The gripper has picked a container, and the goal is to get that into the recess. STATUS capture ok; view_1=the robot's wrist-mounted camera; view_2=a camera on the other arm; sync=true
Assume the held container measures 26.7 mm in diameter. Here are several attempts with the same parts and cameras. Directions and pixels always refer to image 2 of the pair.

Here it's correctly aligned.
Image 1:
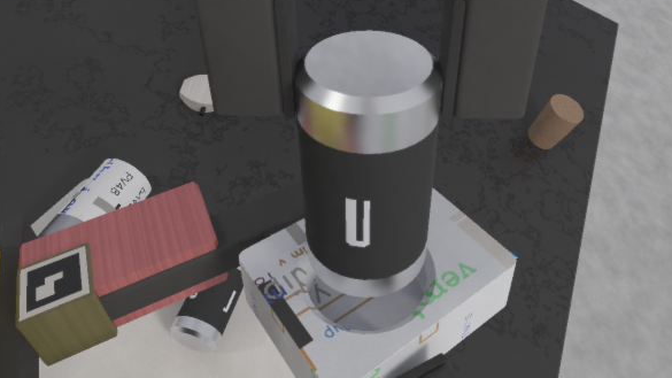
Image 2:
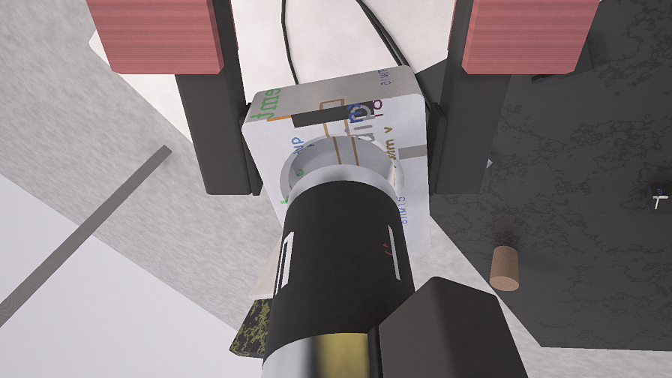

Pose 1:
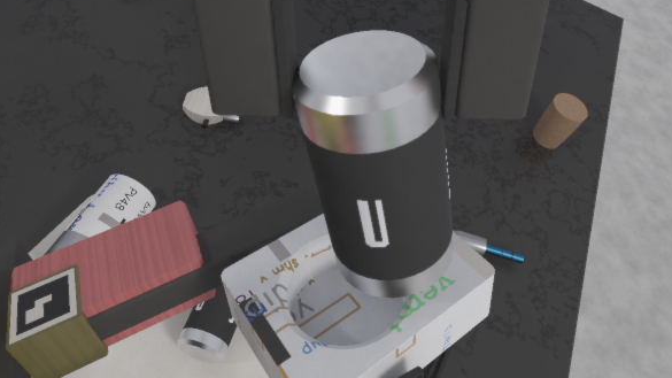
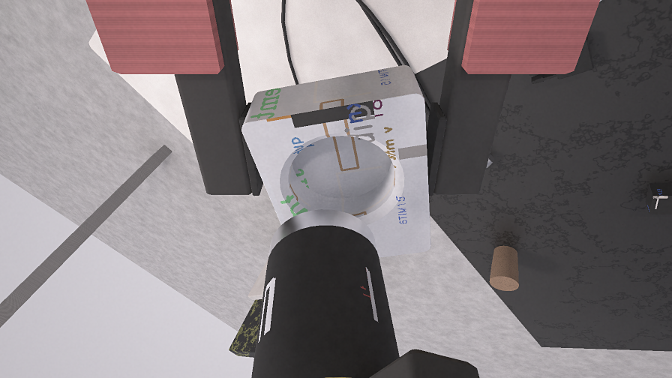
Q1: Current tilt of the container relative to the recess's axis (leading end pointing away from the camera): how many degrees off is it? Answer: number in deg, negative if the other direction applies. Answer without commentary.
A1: 5.4
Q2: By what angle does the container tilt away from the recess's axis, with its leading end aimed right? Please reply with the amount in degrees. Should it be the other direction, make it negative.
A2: -3.0
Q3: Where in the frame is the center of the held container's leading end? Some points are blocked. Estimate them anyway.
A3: [323, 245]
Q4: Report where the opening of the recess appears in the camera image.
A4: [342, 186]
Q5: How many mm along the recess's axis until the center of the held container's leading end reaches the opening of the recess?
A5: 11 mm

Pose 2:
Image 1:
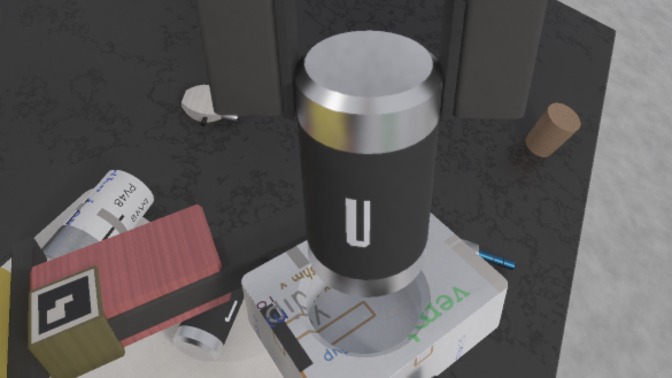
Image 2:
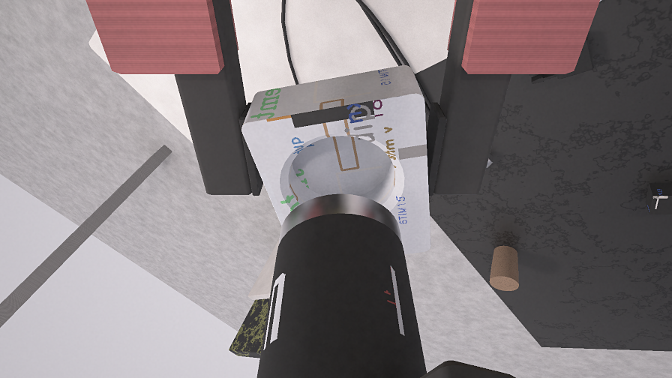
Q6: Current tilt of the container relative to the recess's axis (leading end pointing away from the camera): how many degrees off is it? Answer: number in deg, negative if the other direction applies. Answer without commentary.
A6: 0.1
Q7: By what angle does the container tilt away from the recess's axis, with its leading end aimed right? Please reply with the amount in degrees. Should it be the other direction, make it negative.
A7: -0.1
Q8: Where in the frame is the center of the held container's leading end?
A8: [340, 232]
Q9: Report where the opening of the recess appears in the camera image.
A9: [342, 186]
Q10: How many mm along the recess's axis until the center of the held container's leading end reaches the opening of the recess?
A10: 16 mm

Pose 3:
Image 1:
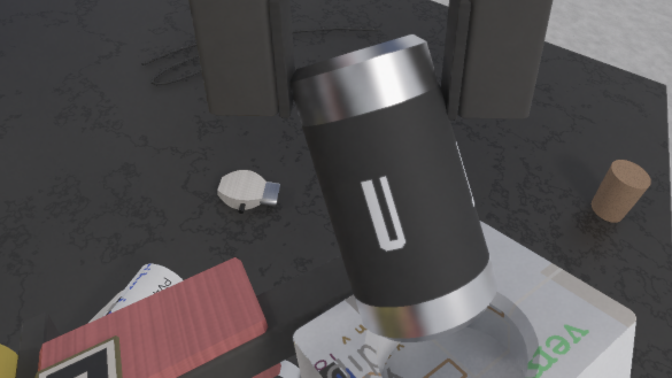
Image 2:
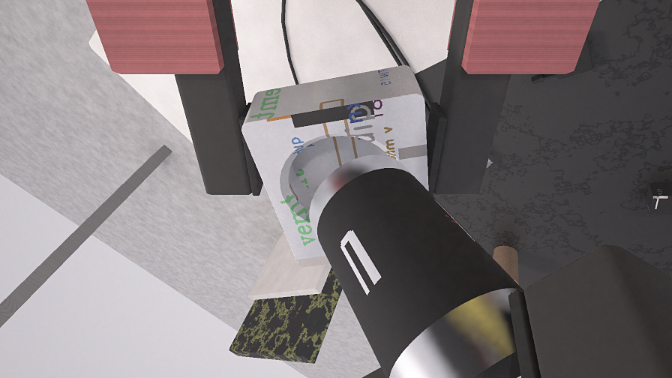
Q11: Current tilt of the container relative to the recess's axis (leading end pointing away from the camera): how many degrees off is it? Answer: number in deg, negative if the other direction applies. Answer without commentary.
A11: 0.8
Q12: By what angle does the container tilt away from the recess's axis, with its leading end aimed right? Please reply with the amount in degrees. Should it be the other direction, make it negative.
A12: -21.9
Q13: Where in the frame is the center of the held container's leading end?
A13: [358, 197]
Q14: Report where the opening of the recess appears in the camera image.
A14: [342, 186]
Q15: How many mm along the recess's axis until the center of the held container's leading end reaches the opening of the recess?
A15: 6 mm

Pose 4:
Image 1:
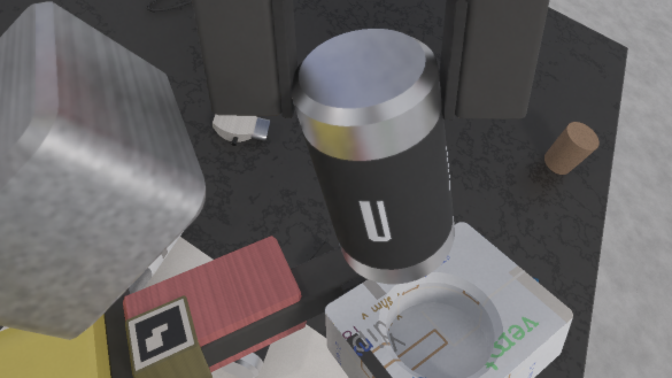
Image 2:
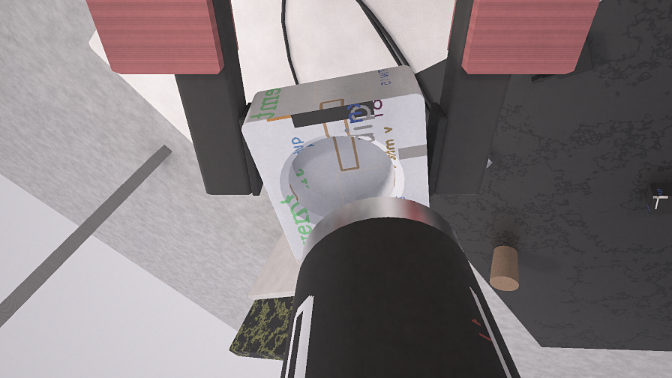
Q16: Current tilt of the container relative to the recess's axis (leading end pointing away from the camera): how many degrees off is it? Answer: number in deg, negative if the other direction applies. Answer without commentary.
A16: 11.6
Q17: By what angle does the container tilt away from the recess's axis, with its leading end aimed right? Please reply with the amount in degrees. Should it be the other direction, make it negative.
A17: 0.5
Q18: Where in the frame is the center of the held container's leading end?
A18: [379, 257]
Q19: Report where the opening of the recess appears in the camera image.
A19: [342, 186]
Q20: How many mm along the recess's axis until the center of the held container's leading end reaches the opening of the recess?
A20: 32 mm

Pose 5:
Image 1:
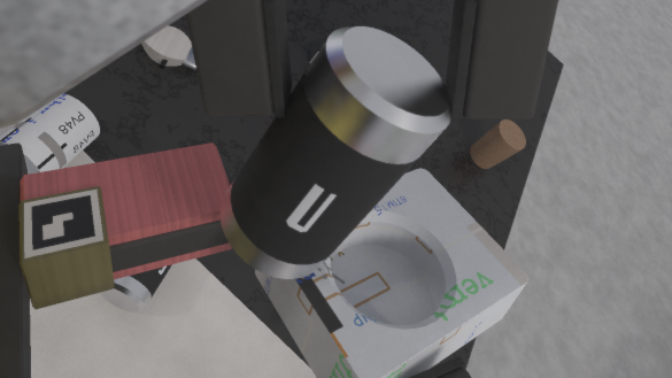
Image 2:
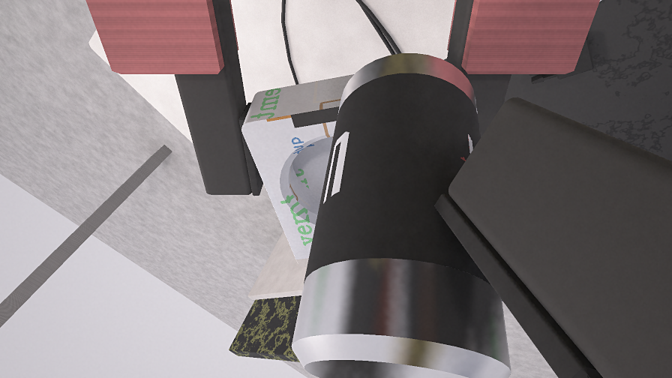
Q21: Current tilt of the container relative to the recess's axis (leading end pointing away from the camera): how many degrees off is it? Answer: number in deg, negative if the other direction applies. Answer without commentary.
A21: -12.8
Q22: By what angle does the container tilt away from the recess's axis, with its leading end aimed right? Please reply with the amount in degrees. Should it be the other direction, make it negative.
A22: 10.3
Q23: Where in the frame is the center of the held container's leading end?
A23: [406, 104]
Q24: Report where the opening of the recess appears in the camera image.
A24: [342, 186]
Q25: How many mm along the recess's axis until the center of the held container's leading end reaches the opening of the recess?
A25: 5 mm
